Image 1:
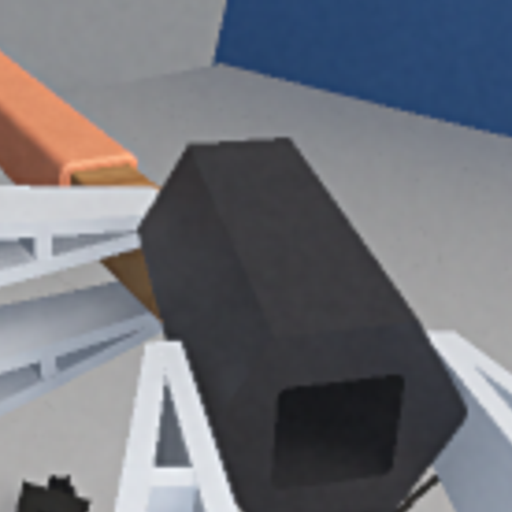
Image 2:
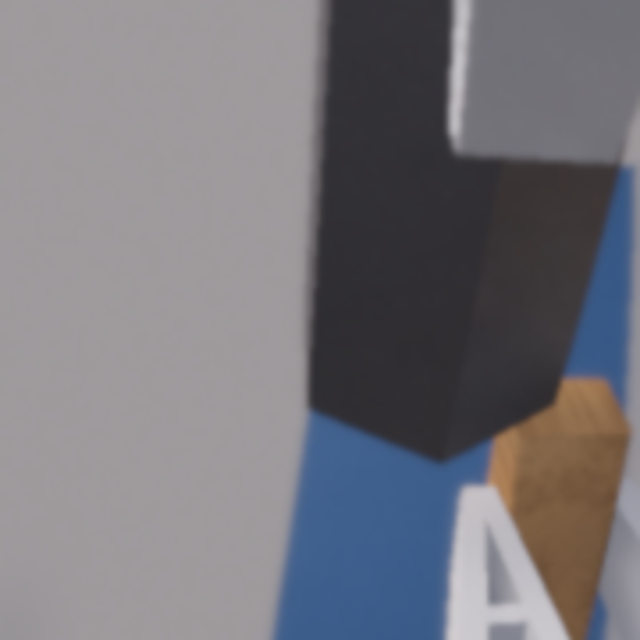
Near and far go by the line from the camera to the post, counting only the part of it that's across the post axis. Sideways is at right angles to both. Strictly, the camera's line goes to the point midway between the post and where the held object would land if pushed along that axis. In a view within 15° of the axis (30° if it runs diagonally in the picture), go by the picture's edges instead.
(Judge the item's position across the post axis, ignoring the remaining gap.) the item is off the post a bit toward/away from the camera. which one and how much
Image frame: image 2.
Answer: toward, 3.3 mm
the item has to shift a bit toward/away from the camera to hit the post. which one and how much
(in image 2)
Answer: away, 3.3 mm
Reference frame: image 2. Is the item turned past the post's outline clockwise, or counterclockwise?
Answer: counterclockwise
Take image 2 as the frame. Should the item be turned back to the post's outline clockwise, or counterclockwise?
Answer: clockwise
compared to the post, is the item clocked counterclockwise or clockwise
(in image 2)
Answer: counterclockwise
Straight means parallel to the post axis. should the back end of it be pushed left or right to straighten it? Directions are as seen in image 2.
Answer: left
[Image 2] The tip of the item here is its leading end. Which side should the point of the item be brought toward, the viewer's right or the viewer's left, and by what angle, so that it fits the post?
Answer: The viewer's right, 4°
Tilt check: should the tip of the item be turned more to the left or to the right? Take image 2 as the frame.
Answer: right
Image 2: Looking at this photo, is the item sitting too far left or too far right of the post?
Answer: It's sitting too far left.
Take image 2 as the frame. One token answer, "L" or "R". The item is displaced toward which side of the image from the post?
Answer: L
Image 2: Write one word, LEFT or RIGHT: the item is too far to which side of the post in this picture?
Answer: LEFT
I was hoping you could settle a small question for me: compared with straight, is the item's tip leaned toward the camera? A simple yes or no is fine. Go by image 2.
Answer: No
